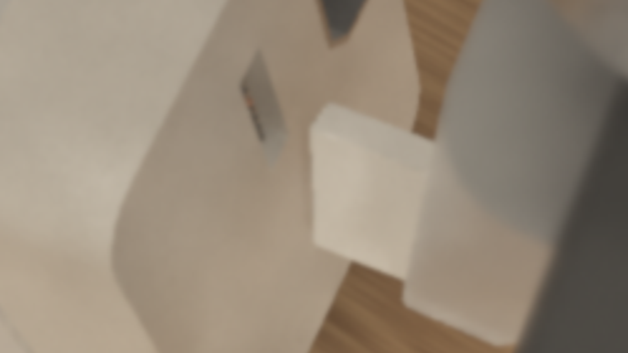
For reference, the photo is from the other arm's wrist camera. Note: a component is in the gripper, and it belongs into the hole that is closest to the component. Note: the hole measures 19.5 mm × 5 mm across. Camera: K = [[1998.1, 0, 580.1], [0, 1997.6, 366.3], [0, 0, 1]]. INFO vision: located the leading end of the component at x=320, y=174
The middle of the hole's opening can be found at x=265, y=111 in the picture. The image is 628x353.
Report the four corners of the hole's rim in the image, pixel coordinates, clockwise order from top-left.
x=259, y=45, x=289, y=135, x=271, y=172, x=239, y=84

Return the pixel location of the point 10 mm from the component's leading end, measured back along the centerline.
x=404, y=207

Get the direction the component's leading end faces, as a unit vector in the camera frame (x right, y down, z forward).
[-0.92, -0.36, 0.17]

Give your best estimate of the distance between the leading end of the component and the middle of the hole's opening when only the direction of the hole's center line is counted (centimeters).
0.77

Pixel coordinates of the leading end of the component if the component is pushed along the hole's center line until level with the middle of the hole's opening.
x=255, y=152

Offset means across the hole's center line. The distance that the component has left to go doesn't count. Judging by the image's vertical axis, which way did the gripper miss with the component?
Down

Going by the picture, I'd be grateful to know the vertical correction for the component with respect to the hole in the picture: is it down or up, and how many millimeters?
Up, 4.6 mm

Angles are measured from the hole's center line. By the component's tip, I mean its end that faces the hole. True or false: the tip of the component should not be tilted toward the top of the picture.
True

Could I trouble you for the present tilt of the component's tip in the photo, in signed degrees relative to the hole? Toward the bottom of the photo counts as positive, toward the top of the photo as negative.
-2.1°

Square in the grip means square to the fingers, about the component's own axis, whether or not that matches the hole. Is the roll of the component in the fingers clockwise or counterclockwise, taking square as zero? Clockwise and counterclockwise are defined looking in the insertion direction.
clockwise

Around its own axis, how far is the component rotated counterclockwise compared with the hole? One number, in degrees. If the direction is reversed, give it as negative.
-15.8
